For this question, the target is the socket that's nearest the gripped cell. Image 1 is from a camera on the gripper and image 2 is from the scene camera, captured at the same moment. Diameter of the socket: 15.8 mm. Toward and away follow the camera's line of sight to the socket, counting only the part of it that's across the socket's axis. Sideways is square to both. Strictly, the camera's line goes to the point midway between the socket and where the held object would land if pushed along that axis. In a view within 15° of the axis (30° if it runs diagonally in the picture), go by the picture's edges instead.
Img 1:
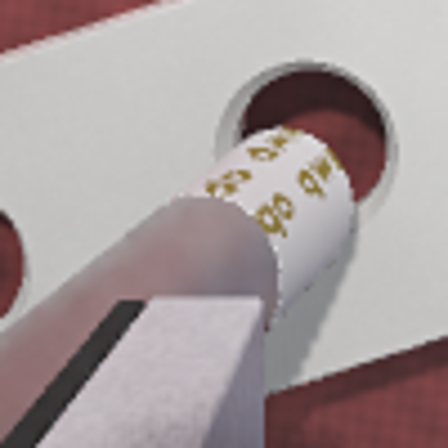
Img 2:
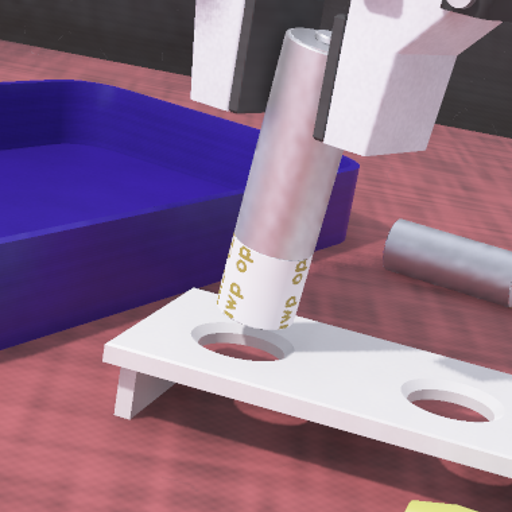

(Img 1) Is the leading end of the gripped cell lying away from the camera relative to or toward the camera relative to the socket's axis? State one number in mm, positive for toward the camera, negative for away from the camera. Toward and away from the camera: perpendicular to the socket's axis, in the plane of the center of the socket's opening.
-1.7
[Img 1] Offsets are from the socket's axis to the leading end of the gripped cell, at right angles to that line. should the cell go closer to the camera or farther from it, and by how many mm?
closer to the camera, 1.7 mm
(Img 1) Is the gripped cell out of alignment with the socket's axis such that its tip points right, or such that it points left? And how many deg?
8° right
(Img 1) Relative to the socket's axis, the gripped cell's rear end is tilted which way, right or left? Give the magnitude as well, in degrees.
8° left
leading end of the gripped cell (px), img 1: (285, 202)
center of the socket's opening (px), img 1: (305, 153)
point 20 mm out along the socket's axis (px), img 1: (222, 269)
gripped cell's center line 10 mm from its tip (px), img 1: (229, 255)
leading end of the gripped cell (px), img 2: (255, 311)
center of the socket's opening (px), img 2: (243, 341)
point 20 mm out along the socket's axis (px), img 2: (261, 234)
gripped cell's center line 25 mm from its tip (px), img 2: (290, 184)
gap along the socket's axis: 5.3 mm
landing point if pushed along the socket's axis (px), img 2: (250, 339)
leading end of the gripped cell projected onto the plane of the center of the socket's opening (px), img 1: (305, 174)
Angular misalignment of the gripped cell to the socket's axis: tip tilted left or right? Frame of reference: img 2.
left
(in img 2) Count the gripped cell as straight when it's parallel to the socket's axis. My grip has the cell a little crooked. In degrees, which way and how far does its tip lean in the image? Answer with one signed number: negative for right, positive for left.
5°
